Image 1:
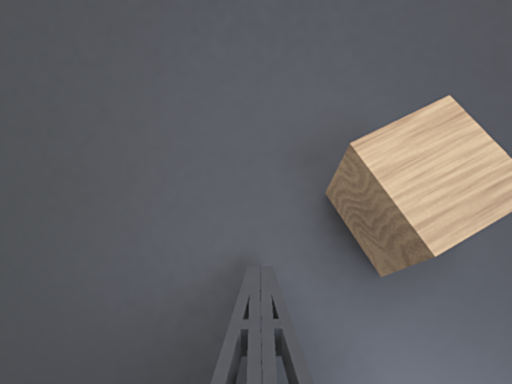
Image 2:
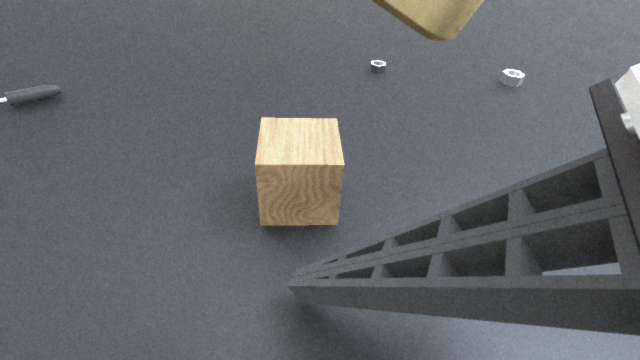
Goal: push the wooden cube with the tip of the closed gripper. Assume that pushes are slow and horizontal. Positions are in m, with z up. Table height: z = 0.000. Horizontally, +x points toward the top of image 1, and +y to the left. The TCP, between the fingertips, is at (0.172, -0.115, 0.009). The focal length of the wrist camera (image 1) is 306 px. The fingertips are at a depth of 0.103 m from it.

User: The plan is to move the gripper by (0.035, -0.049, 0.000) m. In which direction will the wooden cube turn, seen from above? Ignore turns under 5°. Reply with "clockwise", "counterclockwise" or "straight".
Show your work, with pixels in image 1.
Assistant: The push goes from (260, 278) to (389, 181).
In image 1, it goes mostly right.
The center of mass is at (412, 192). Projected to the push's height, it's at (400, 203).
The push's line passes above the center of mass.
Pushing right, above the center of mass, turns it clockwise.
Answer: clockwise

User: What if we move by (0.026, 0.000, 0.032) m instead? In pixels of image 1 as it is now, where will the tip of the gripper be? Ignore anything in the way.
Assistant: (259, 162)

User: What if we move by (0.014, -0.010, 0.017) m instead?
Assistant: (291, 224)
